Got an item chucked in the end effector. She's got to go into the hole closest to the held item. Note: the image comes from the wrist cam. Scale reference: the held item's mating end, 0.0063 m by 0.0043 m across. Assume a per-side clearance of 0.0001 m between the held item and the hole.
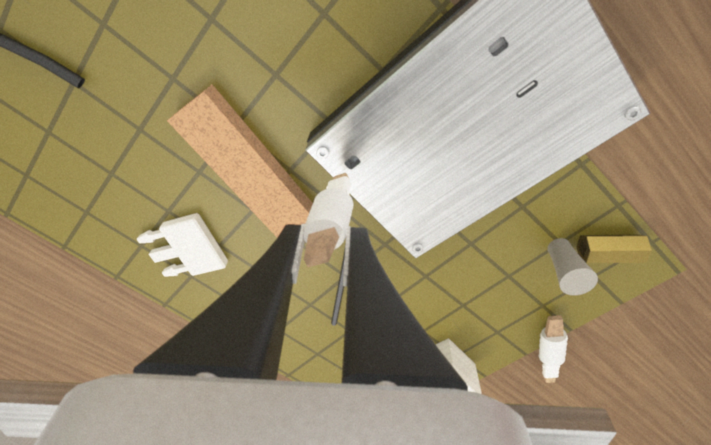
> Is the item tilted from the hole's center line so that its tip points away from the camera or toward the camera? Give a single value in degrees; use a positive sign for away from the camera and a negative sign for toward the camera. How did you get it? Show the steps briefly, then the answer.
If it were straight, the item would be seen about 29° from end-on
It's seen about 27° from end-on
Its tail end leans 29 - 27 = 2° toward the camera, so its tip points away from the camera
So: 2
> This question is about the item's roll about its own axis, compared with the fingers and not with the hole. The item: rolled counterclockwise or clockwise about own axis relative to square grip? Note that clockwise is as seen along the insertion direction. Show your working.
Across its tip, its midline runs from x=334, y=180 to x=348, y=176
Square in the fingers, that would run from x=334, y=177 to x=348, y=178
So it's rolled about 24° counterclockwise
So: counterclockwise
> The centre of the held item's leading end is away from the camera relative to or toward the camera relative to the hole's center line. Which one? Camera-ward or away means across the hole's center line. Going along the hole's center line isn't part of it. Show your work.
Tip at x=341, y=178, hole at x=352, y=162
Gap along the axis ≈ 7.9 mm
Pushed straight in, it lands at x=343, y=169
Its miss has a component of 8.1 px away from the camera
Scale that way ≈ 2.06 px/mm
Offset = 8.1 / 2.06 = 3.9 mm
So: away
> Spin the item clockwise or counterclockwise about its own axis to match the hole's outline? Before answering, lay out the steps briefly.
Across its tip, its midline runs from x=334, y=180 to x=348, y=176
Matched to the hole, that would run from x=336, y=182 to x=347, y=173
So it's rolled about 20° clockwise
So: counterclockwise
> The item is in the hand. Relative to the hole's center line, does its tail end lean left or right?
left
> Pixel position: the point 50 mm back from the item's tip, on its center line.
x=321, y=244
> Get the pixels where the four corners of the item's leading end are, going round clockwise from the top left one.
x=332, y=175, x=346, y=171, x=350, y=180, x=336, y=184
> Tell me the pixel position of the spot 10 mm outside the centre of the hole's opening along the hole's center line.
x=350, y=173
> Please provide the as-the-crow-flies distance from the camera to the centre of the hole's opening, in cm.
18.5 cm
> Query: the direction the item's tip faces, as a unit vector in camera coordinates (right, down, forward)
[0.11, -0.51, 0.86]
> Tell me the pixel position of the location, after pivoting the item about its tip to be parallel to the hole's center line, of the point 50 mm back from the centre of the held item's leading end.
x=329, y=251
